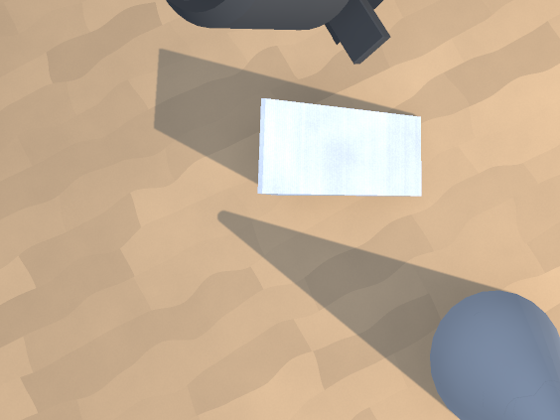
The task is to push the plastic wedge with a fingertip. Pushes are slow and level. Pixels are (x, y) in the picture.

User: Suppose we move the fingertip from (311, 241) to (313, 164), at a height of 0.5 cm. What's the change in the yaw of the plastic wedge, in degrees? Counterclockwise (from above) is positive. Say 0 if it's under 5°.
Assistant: -27
